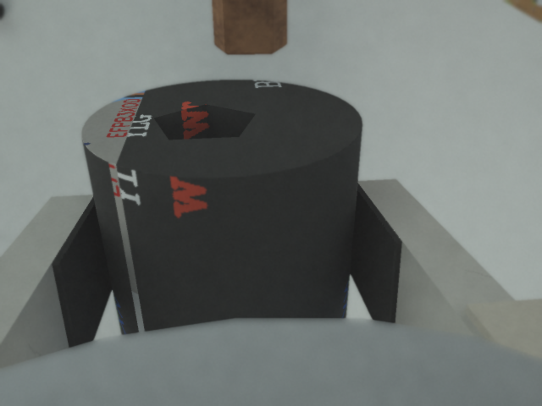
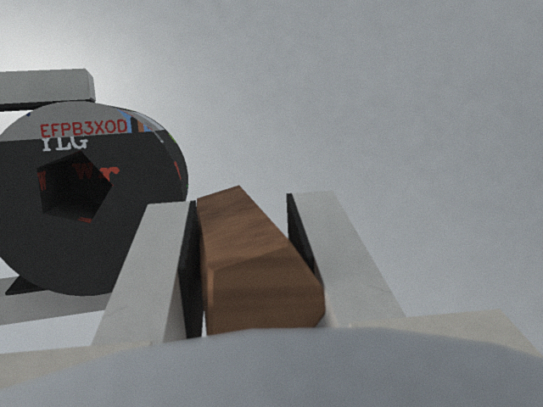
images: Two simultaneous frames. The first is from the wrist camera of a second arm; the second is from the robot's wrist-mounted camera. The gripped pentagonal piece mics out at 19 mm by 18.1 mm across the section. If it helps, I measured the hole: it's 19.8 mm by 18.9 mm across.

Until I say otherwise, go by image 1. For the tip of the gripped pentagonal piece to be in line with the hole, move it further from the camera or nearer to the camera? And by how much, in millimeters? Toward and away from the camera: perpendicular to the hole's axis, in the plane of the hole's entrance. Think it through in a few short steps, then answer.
Image 1: tip at [250, 49], hole at [204, 121]
Image 2: tip at [227, 219], hole at [72, 188]
Let g be the gap along the axis, d the offset away from image 1's camera, and s the offset to the right in image 1
s ≈ 10.6 mm
In image 1 it looks 17.6 mm out along the axis: 0.94 g + 0.34 d - 0.02 s = 17.6
In image 2 it looks -30.7 mm out along the axis: 0.27 g - 0.89 d + 0.37 s = -30.7
Solving: g = 4.4 mm, d = 40.2 mm
Final answer: 40.2 mm nearer
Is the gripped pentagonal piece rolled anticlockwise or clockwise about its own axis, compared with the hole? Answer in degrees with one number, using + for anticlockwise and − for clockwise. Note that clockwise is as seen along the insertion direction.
-5
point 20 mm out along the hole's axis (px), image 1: [196, 10]
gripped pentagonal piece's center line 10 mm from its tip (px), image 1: [249, 7]
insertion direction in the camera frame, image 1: [0.01, 0.87, 0.49]
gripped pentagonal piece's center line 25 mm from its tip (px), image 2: [236, 239]
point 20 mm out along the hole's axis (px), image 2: [50, 199]
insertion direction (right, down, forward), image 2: [-0.13, -0.15, 0.98]
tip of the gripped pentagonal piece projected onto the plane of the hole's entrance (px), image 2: [226, 216]
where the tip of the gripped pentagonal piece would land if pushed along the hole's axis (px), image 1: [250, 66]
